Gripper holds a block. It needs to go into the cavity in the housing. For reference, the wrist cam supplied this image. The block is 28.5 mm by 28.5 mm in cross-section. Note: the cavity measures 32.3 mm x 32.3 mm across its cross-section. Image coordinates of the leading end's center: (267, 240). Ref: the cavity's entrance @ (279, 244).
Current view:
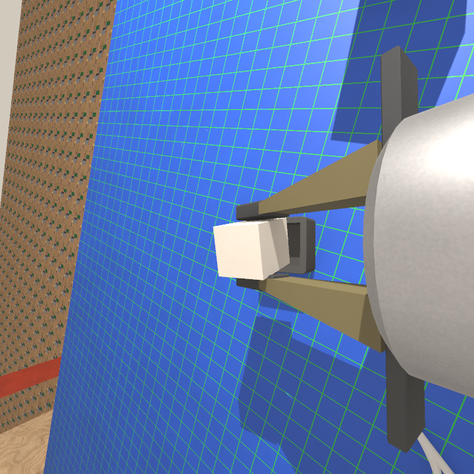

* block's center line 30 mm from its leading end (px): (243, 249)
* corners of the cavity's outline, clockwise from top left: (260, 224), (300, 222), (299, 267), (259, 265)
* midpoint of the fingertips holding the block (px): (244, 245)
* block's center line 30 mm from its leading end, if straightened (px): (242, 240)
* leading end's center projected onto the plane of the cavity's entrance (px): (283, 241)
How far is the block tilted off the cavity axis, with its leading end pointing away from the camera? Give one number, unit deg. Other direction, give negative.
0
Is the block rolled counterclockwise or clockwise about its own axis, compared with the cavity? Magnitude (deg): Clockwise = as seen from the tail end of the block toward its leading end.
counterclockwise, 1°
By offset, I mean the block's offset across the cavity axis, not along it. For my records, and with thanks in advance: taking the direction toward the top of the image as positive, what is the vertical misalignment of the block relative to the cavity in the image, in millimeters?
+3 mm
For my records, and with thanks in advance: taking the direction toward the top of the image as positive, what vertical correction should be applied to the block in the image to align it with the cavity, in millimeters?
-3 mm
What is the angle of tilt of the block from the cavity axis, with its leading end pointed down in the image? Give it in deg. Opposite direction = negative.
-10
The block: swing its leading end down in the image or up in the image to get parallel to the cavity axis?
down
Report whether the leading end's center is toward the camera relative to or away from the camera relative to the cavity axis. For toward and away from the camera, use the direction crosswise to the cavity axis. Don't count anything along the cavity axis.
toward
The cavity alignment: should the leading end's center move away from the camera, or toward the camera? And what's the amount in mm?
away, 3 mm
